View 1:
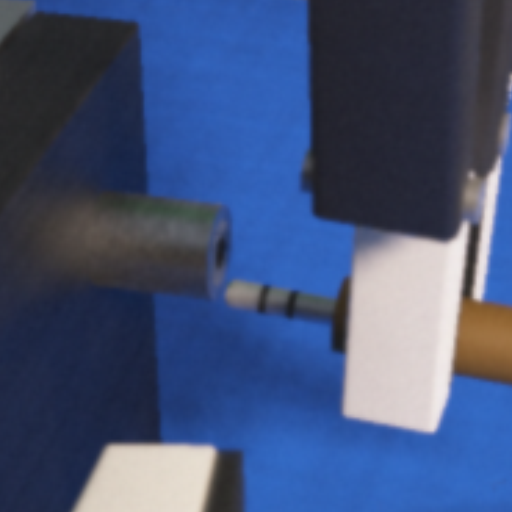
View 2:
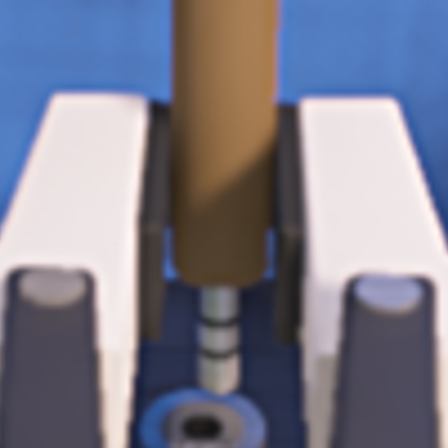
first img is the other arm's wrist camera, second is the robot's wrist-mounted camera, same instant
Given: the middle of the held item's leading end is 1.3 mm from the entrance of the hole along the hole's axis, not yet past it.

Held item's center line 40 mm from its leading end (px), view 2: [224, 3]
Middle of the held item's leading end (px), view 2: [217, 386]
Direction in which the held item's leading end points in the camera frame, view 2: [0.00, 0.89, 0.46]
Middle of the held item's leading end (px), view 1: [228, 292]
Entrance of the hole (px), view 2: [202, 428]
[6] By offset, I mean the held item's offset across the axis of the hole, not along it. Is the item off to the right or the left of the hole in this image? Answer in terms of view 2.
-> The right
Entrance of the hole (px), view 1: [220, 252]
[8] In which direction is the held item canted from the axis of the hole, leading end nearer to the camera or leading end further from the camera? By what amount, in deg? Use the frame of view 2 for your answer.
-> Nearer, 3°
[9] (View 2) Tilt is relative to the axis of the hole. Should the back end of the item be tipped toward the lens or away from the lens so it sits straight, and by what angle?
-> Toward the lens, 3°
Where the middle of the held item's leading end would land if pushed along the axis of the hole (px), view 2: [217, 396]
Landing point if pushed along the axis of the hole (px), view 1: [218, 291]
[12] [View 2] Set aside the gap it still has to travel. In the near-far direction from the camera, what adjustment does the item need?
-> Move it nearer the camera.
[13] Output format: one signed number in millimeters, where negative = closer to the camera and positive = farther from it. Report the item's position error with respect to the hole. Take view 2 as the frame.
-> 4.6
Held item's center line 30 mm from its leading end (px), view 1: [469, 338]
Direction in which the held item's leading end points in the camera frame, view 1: [-0.97, -0.19, 0.14]
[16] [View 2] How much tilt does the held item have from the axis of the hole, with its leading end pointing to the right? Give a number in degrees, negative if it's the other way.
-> -1
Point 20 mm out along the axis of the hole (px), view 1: [381, 272]
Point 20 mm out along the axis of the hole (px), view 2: [202, 253]
